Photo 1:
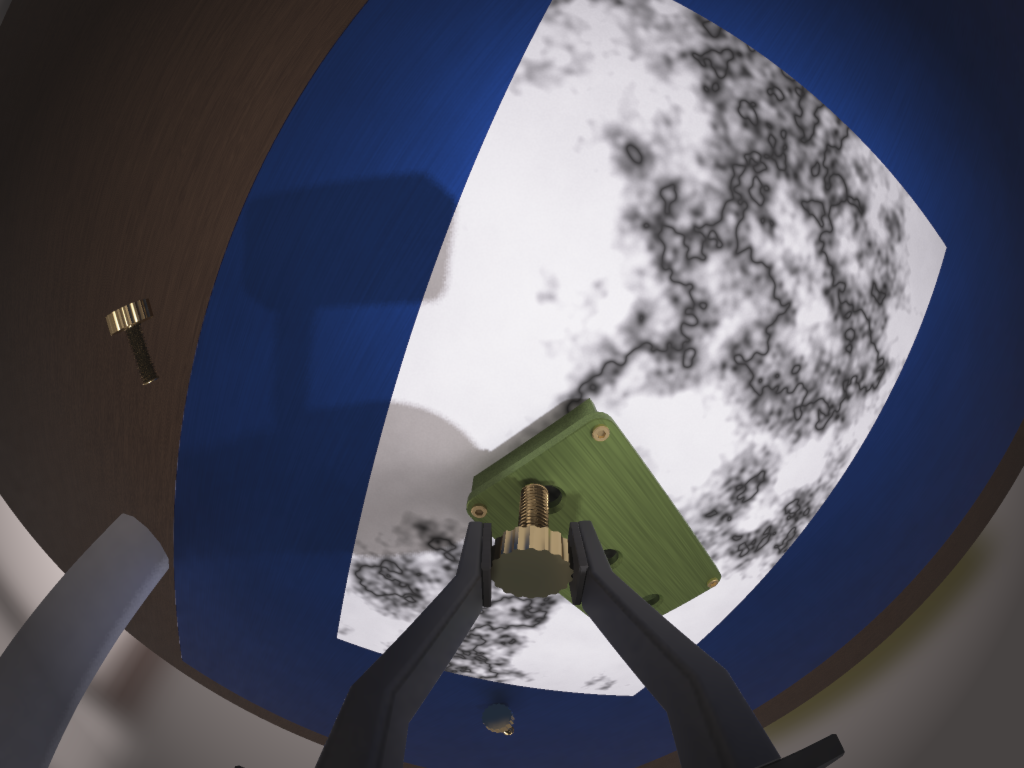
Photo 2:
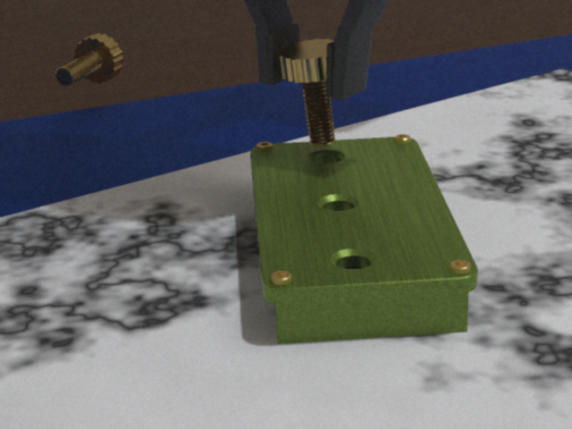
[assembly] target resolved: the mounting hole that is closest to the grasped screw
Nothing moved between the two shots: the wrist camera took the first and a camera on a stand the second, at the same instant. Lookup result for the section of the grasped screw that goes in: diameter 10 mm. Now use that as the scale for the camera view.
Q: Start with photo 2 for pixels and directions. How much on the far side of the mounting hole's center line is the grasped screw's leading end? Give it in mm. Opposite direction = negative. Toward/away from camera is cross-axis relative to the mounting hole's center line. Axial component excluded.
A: 7
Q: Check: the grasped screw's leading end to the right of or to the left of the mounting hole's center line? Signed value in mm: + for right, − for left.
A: -1
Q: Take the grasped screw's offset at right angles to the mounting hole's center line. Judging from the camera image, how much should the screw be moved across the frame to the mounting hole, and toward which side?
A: 1 mm toward the right
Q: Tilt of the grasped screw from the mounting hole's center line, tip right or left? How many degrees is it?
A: right, 5.3 degrees
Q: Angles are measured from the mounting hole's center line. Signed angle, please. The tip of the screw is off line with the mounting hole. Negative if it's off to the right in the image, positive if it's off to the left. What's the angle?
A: -5.3°
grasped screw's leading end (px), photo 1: (534, 493)
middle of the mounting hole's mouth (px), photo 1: (547, 500)
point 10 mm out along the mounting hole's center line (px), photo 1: (549, 517)
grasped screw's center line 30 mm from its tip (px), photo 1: (531, 558)
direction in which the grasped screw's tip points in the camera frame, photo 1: [0.07, -0.43, 0.90]
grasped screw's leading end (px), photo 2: (322, 141)
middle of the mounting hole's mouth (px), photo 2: (326, 156)
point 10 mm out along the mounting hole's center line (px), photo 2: (325, 131)
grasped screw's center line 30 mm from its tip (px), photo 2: (313, 65)
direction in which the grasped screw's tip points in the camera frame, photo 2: [0.13, 0.90, 0.42]
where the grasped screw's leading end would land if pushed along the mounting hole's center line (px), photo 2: (322, 149)
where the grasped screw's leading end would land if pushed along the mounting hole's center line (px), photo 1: (534, 488)
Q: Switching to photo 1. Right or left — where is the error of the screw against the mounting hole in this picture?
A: Left
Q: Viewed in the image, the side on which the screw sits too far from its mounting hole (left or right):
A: Left
